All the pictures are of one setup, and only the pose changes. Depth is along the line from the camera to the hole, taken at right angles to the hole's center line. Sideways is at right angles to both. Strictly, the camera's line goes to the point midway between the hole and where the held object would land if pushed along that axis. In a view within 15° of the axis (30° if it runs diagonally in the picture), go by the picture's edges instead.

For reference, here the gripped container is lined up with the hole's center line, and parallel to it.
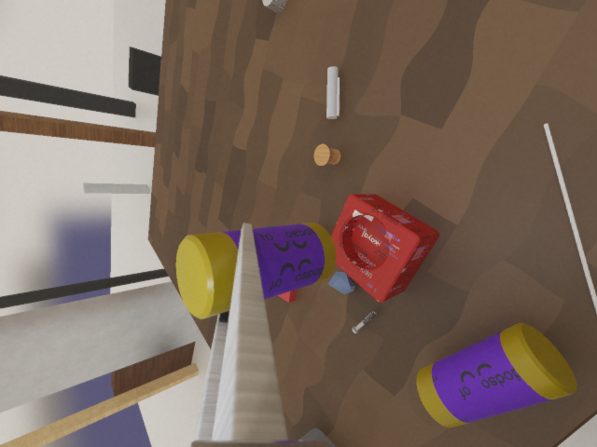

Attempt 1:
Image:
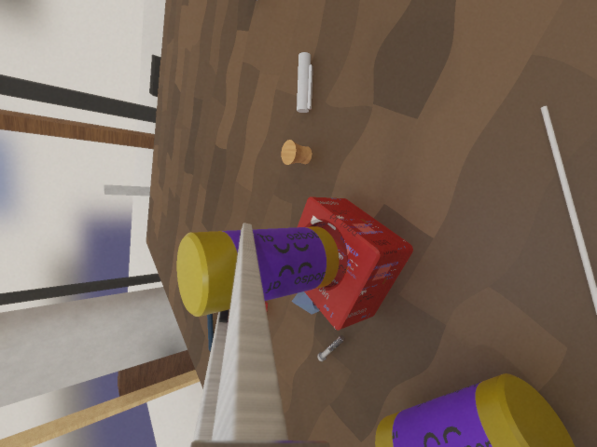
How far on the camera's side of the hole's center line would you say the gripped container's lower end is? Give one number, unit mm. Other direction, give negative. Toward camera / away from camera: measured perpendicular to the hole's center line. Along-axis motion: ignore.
1.2
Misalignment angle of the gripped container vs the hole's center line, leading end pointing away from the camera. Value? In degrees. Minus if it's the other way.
0.1
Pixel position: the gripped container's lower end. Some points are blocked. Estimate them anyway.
(318, 256)
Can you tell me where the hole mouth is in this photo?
(320, 254)

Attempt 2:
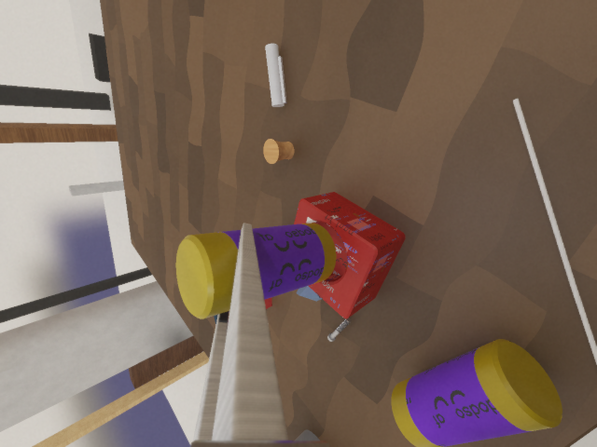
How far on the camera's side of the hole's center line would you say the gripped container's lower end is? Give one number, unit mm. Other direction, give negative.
6.1
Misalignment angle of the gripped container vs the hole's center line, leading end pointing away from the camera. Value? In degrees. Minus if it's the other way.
2.9
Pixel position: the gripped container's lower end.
(314, 251)
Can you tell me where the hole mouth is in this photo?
(320, 252)

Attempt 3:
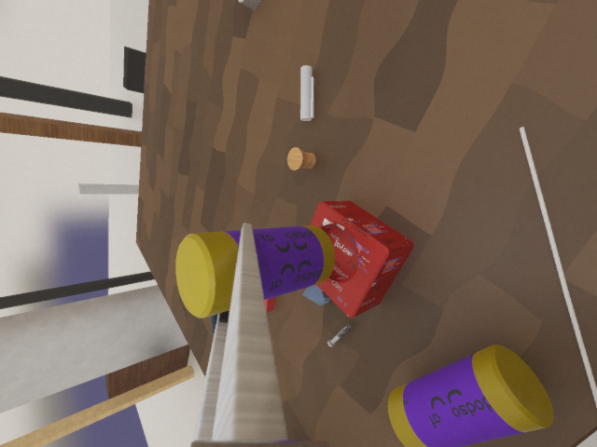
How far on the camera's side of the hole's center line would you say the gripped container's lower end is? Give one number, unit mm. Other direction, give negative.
6.9
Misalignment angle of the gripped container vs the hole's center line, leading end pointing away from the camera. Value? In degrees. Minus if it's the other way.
1.7
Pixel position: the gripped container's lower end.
(313, 254)
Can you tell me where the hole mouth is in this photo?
(332, 252)

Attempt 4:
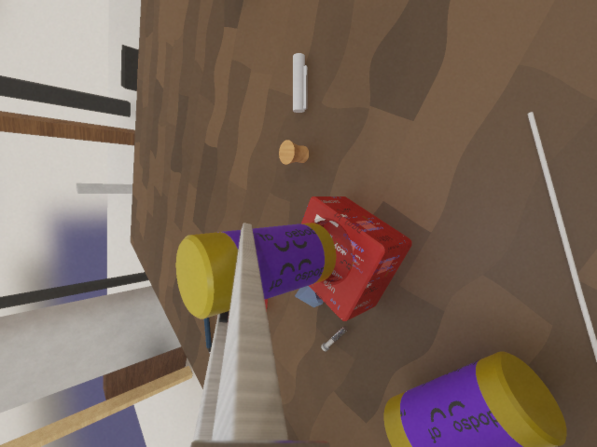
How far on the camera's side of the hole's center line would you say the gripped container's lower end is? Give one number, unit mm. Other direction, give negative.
2.1
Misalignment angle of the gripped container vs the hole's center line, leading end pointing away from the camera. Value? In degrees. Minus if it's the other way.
-0.1
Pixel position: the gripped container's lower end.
(314, 251)
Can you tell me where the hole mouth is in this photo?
(325, 251)

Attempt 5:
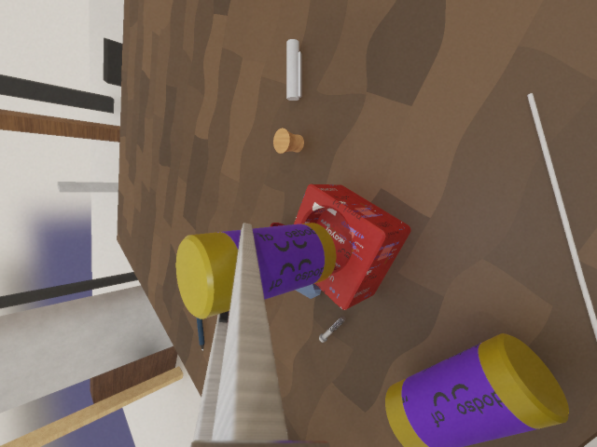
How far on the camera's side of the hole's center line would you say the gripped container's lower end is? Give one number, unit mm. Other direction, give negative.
-1.6
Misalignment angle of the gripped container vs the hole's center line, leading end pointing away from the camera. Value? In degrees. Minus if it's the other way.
-2.0
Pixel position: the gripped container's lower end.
(314, 251)
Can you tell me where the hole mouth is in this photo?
(323, 239)

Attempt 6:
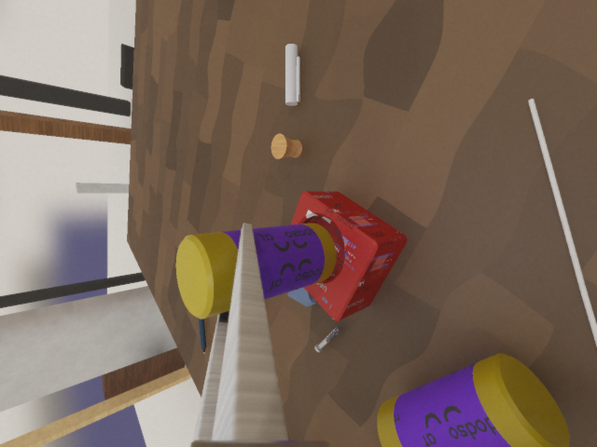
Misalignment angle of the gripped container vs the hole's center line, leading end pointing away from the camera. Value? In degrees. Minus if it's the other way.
0.0
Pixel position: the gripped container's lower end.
(315, 252)
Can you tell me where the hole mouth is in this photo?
(316, 248)

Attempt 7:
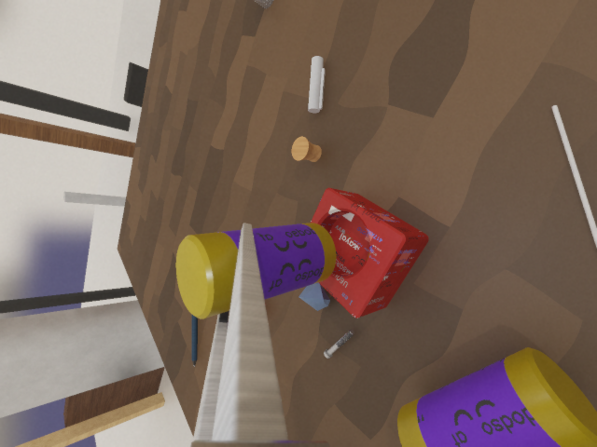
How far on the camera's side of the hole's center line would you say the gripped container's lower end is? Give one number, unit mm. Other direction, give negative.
-11.3
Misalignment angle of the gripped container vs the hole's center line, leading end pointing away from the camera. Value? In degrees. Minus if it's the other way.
-2.9
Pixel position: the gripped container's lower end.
(314, 251)
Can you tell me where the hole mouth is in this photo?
(338, 243)
